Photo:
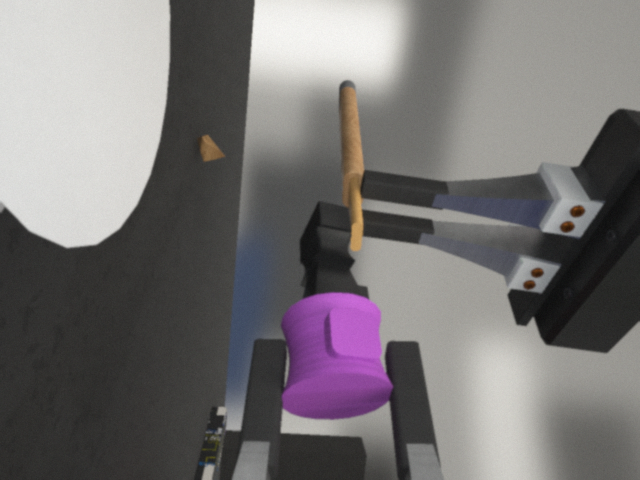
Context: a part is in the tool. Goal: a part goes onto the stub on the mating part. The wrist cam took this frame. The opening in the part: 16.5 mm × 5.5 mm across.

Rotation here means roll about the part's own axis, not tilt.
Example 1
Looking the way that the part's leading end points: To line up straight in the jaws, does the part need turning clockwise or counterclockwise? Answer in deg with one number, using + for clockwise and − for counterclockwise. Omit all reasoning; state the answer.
-19
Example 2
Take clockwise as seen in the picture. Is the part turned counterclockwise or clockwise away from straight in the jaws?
clockwise
